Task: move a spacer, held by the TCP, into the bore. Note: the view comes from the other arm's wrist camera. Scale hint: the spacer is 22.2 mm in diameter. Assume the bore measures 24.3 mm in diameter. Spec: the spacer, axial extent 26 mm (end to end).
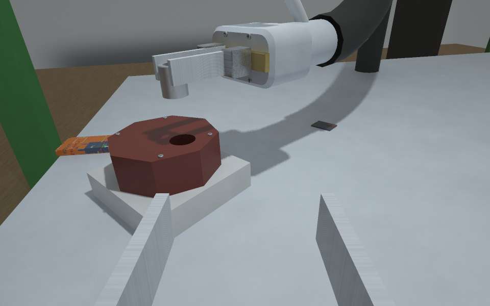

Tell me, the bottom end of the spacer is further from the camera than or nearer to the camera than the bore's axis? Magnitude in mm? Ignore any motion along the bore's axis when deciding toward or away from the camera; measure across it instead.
Hard to tell from this view: somewhere between 7 mm nearer and 3 mm further. I'd look again from closer, or from another side.
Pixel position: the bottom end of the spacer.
(175, 95)
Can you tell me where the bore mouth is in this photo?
(182, 139)
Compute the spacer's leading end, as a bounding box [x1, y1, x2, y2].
[162, 91, 188, 99]
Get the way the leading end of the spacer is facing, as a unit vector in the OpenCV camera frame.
[0.03, 0.88, 0.47]
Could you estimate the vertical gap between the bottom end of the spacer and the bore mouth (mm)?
43
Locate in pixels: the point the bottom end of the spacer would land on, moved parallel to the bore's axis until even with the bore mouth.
(182, 140)
